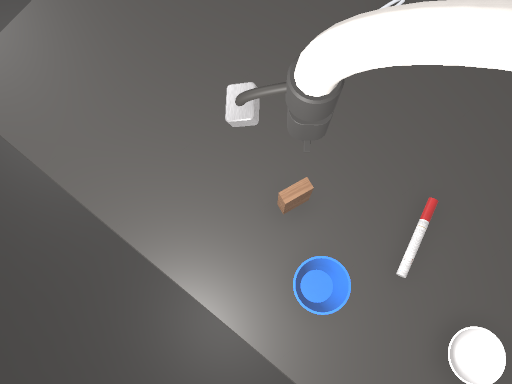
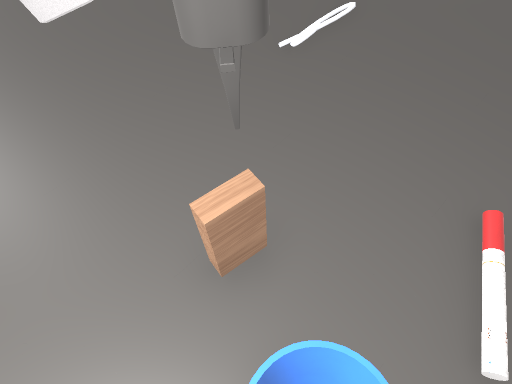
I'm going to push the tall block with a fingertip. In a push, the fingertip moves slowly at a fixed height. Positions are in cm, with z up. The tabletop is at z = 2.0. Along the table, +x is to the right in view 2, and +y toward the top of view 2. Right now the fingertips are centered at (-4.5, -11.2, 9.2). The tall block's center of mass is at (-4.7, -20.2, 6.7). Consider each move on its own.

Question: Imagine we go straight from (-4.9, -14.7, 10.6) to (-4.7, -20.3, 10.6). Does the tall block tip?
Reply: Yes.

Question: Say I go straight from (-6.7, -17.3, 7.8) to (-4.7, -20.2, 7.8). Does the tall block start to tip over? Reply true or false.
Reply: true

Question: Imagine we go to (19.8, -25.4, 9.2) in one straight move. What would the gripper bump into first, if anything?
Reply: Nothing

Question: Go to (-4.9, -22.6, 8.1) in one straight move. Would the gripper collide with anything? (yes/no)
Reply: yes

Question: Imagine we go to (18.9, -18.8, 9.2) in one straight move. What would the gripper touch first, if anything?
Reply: Nothing

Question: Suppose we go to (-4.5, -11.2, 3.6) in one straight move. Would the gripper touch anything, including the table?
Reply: No.
